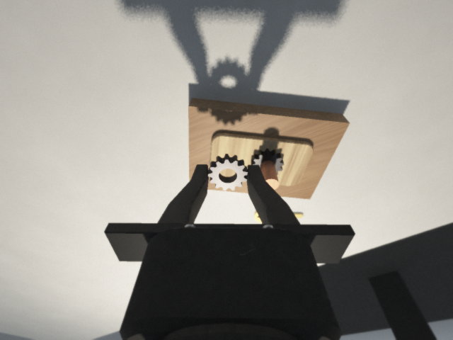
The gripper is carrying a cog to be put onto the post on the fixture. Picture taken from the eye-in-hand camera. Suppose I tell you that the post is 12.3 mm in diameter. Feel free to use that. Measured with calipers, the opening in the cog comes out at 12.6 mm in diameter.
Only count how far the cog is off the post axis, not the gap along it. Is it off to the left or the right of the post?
left

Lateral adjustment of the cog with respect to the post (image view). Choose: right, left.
Right

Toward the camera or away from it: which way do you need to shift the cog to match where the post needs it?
Away

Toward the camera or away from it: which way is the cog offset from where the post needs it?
Toward

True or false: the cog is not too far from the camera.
True
